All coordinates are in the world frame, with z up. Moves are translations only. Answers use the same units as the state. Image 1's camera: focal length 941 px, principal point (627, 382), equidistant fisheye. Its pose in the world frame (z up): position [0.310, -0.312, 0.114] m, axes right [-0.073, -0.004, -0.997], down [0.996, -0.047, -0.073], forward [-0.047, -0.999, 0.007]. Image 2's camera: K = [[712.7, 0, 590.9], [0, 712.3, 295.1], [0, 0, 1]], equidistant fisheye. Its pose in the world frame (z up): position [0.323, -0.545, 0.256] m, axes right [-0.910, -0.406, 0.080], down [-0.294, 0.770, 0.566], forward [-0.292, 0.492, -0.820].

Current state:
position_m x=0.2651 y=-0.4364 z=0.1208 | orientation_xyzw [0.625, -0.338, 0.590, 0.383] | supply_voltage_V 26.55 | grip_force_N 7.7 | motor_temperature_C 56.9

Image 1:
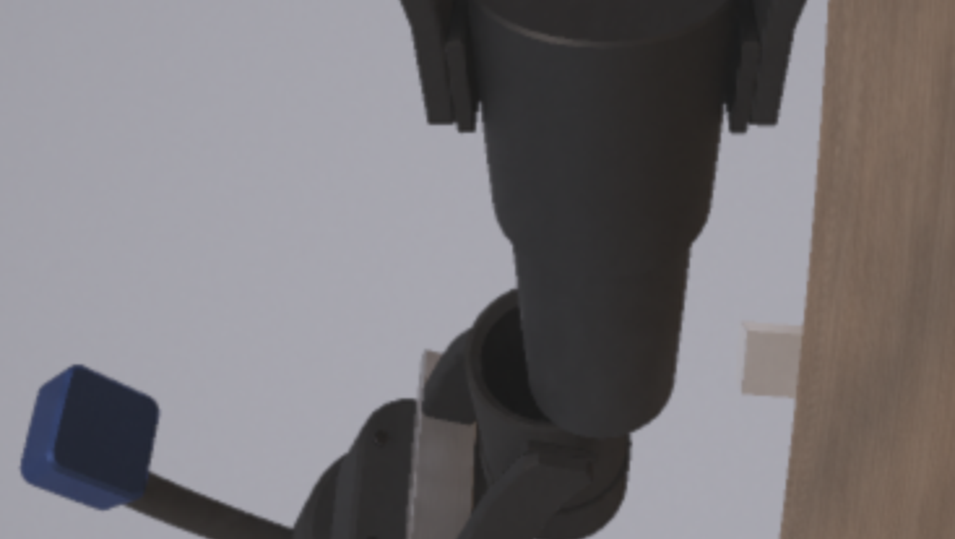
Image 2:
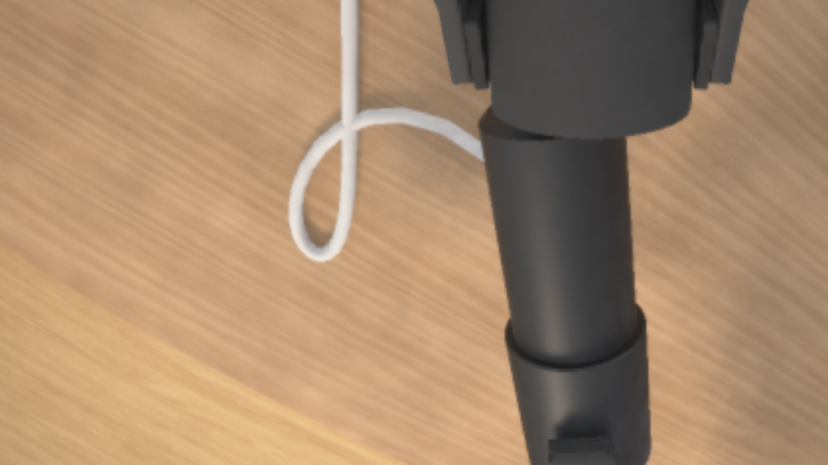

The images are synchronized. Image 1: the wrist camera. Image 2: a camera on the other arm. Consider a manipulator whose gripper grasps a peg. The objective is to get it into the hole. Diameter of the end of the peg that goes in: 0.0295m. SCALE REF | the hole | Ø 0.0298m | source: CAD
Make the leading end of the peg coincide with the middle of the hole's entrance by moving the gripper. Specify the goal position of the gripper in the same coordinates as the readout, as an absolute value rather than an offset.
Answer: x=0.2602 y=-0.4435 z=0.1325
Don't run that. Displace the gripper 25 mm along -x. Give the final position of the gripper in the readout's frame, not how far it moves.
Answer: x=0.2401 y=-0.4364 z=0.1208
